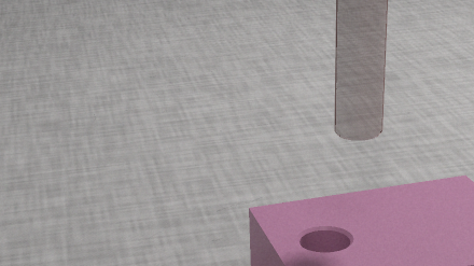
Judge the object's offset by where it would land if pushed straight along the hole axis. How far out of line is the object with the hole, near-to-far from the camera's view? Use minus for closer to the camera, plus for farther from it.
+6 mm

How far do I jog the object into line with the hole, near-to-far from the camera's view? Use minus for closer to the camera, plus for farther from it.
-6 mm

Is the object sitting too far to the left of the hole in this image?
No

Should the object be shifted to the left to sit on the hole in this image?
Yes
